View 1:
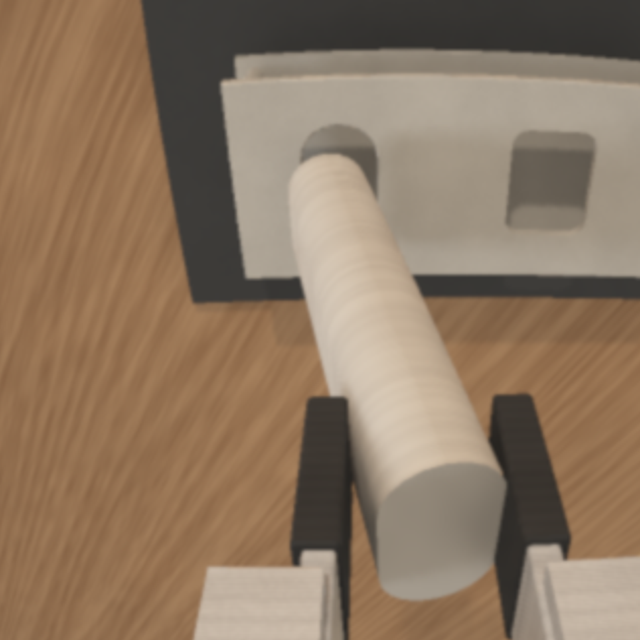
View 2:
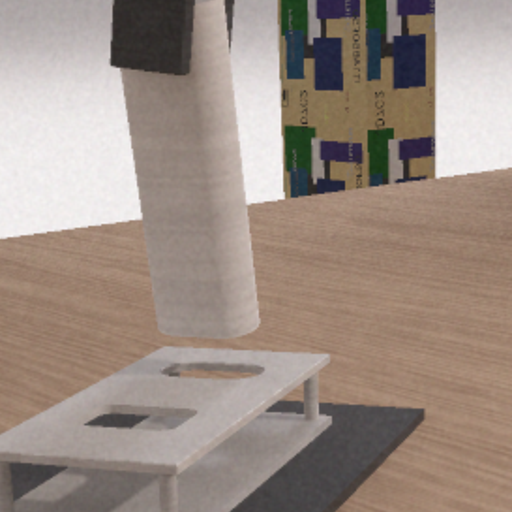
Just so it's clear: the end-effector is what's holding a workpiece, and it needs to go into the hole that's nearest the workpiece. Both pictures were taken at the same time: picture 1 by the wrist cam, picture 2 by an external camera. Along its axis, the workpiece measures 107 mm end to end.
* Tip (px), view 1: (328, 214)
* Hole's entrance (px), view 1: (340, 184)
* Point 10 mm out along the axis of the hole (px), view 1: (339, 200)
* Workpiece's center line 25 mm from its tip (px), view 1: (345, 263)
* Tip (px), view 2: (208, 324)
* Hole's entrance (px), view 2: (211, 370)
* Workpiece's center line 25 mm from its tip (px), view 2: (199, 254)
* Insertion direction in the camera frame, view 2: [0.04, 0.96, 0.28]
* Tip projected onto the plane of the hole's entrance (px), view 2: (210, 368)
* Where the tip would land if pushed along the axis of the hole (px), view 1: (331, 189)
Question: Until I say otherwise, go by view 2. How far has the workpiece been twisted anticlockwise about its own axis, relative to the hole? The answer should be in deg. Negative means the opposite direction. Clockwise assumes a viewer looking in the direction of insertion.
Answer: 0
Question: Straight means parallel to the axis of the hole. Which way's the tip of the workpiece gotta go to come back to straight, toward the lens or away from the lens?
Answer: Toward
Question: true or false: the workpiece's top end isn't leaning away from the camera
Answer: true
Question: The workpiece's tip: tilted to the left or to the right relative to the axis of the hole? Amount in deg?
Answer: 4 degrees right
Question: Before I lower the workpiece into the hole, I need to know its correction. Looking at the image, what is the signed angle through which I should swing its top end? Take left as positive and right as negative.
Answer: -4°
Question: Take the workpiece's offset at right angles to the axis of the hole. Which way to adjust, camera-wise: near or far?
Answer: Near.
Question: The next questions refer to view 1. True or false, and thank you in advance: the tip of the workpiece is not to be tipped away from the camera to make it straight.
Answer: True
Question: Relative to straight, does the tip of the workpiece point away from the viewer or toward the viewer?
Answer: away
